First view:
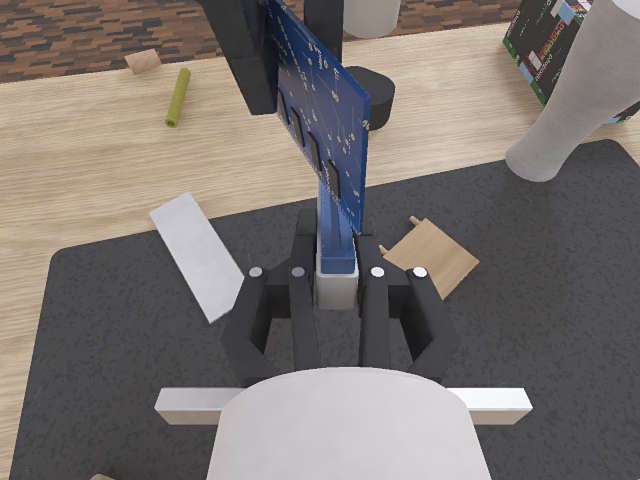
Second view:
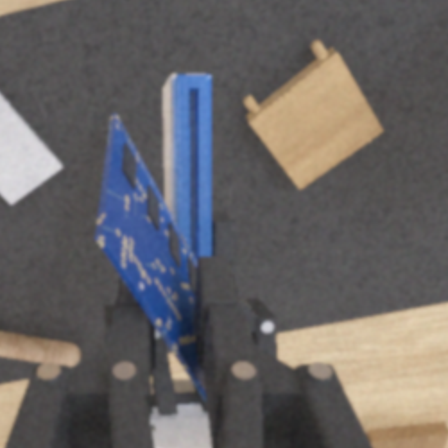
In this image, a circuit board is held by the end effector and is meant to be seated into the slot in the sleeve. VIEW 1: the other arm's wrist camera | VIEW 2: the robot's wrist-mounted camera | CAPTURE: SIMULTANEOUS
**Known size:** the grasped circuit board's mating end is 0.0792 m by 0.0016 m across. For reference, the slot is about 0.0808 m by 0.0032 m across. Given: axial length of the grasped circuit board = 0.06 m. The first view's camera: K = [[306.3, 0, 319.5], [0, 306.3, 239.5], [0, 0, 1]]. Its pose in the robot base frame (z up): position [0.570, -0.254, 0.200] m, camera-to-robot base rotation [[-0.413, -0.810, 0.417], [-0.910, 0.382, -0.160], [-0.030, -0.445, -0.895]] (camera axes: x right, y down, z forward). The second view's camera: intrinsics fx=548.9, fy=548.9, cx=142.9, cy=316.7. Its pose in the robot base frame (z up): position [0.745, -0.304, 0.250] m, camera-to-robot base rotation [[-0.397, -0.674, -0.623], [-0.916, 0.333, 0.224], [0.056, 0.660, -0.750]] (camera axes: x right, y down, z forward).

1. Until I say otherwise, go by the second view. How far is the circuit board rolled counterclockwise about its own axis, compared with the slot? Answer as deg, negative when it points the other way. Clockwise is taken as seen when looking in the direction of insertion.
26
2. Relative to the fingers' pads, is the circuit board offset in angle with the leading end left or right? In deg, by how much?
0°
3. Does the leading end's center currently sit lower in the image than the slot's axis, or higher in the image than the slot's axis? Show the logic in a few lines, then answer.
Leading end at (173, 222), slot at (194, 210)
Gap along the axis ≈ 18.2 mm
Pushed straight in, it lands at (166, 220)
Its miss has a component of 10.0 px down in the image
Scale that way ≈ 2.89 px/mm
Offset = 10.0 / 2.89 = 3.5 mm
=> Lower
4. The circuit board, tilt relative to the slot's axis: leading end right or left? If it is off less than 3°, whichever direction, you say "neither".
Right
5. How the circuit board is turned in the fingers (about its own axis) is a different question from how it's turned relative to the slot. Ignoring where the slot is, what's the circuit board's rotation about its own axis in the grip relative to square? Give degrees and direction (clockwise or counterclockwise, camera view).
26° counterclockwise
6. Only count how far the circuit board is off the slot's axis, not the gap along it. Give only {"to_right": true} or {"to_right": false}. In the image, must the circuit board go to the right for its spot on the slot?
{"to_right": true}
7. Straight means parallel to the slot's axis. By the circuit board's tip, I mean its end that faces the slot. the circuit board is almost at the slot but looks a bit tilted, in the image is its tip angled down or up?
its tip is angled up.
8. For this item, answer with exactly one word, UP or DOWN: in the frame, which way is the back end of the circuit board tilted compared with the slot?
DOWN
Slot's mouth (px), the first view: (333, 198)
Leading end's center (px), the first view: (311, 163)
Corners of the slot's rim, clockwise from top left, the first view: (328, 166), (333, 166), (342, 250), (333, 250)
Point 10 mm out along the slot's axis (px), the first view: (334, 178)
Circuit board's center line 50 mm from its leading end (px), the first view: (289, 44)
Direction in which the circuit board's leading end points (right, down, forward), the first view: [0.09, 0.42, 0.90]
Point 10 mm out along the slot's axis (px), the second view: (199, 211)
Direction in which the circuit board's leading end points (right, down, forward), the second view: [0.01, -0.68, 0.74]
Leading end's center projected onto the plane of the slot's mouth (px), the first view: (311, 201)
